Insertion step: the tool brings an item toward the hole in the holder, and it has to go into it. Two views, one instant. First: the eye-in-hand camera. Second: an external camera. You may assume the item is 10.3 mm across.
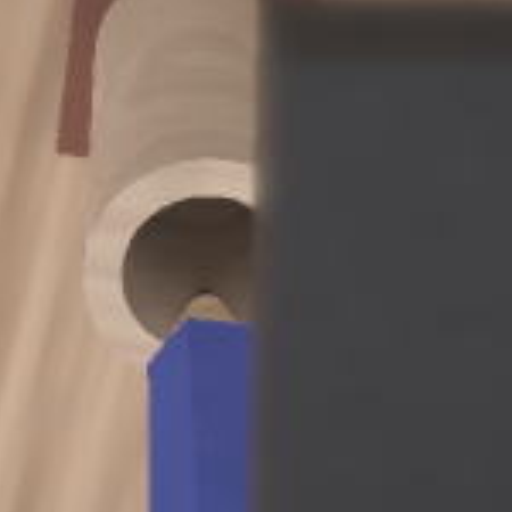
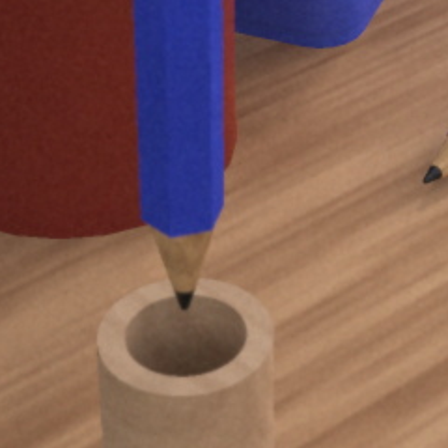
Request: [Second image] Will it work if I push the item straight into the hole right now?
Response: Yes. It's lined up and straight, so guide it straight in.
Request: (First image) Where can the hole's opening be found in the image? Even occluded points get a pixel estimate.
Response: (207, 275)
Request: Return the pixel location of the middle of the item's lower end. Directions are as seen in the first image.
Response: (204, 293)
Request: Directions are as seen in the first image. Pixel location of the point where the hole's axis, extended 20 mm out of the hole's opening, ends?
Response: (215, 373)
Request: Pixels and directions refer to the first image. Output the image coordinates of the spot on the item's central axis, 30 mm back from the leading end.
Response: (217, 457)
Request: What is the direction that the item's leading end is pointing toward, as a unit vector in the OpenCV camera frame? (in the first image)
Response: [0.00, -0.35, 0.94]
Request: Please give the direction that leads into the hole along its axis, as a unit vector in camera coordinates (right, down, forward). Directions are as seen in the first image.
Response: [0.00, -0.35, 0.94]
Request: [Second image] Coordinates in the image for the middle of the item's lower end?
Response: (184, 307)
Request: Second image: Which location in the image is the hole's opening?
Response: (186, 334)
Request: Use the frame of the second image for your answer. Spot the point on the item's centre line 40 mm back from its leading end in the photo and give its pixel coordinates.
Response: (179, 46)
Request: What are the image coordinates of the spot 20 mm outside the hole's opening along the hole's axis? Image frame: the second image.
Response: (183, 212)
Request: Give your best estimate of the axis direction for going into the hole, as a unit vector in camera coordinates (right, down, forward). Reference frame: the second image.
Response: [-0.08, 0.84, 0.54]
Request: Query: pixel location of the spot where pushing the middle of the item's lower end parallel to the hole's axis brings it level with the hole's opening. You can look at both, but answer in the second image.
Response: (185, 338)
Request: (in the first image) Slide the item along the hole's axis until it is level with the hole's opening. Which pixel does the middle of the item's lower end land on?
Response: (203, 269)
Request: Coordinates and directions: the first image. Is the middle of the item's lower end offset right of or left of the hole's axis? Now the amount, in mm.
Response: left, 0.3 mm
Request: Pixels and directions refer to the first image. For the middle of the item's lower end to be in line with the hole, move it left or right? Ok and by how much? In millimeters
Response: right, 0.3 mm
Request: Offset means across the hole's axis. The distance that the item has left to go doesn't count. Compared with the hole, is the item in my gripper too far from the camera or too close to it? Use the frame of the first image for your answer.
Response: It's too close to the camera.
